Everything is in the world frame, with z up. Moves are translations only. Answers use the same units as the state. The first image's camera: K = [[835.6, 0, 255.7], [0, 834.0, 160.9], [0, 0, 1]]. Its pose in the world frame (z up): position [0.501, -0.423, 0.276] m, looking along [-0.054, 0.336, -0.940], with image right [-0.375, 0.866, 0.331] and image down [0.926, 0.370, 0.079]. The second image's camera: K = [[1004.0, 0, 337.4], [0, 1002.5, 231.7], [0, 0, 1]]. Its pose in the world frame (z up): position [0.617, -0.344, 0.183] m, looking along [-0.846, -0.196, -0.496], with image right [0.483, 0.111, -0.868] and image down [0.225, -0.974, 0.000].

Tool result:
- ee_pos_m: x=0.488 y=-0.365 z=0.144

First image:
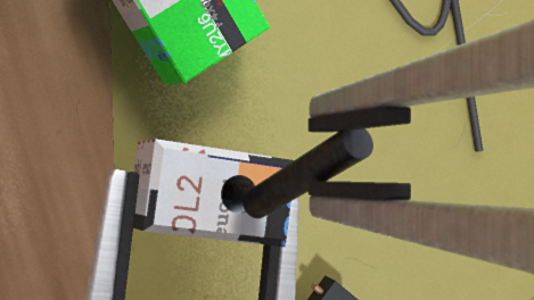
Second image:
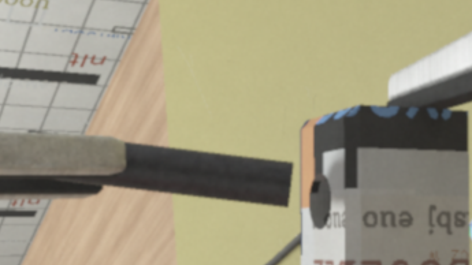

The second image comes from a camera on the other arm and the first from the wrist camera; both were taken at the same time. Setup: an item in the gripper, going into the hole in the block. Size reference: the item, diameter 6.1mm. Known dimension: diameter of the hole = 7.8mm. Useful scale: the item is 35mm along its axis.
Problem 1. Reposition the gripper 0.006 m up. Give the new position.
x=0.488 y=-0.365 z=0.150
